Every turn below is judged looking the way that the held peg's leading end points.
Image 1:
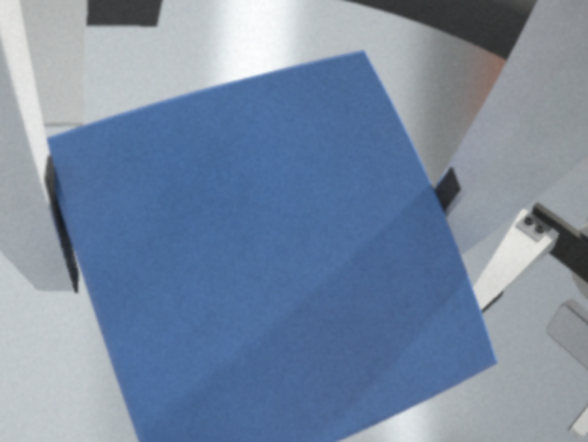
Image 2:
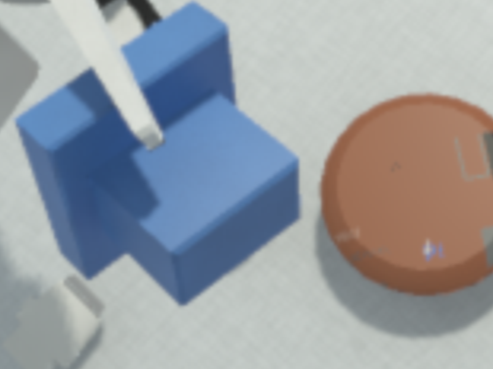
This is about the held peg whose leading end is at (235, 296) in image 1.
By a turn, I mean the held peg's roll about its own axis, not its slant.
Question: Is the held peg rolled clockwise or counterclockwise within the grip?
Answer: counterclockwise
